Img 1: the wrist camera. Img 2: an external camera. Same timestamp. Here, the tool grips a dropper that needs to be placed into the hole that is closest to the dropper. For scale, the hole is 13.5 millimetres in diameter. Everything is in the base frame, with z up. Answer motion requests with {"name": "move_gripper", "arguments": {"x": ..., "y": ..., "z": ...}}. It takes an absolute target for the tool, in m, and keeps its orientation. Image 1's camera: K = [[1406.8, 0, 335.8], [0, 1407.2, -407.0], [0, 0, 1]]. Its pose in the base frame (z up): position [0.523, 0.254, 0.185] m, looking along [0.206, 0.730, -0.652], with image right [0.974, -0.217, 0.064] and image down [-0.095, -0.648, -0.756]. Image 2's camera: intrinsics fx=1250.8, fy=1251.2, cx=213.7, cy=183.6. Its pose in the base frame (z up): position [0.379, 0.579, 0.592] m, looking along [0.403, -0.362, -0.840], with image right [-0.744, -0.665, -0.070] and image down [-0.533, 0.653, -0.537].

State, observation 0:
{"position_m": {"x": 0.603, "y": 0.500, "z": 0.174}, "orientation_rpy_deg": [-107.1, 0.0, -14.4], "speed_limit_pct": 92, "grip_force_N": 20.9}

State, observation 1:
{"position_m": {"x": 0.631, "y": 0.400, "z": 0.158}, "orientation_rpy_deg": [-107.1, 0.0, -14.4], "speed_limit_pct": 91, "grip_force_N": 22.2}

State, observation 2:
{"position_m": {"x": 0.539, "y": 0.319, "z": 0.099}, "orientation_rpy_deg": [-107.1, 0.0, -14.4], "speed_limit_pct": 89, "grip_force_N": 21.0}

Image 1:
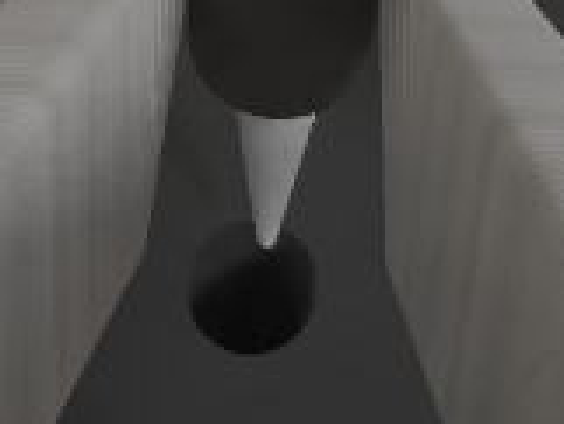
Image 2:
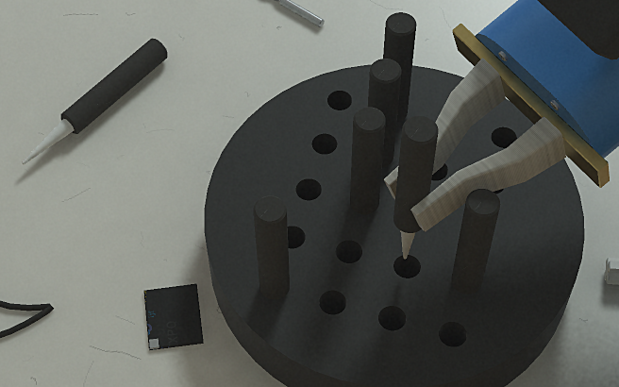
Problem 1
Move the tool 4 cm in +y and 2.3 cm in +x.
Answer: {"name": "move_gripper", "arguments": {"x": 0.562, "y": 0.359, "z": 0.099}}

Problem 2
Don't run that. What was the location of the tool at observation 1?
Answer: {"x": 0.631, "y": 0.400, "z": 0.158}

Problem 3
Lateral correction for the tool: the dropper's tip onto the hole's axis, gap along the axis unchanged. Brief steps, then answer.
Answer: Now at {"x": 0.539, "y": 0.319, "z": 0.099}
Move by {"x": -0.001, "y": -0.001, "z": 0.000}
x: 0.539 - 0.001 = 0.538
y: 0.319 - 0.001 = 0.318
z: 0.099 + 0.000 = 0.099
Final answer: {"name": "move_gripper", "arguments": {"x": 0.538, "y": 0.318, "z": 0.099}}

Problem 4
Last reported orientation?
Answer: [-107.1, 0.0, -14.4]
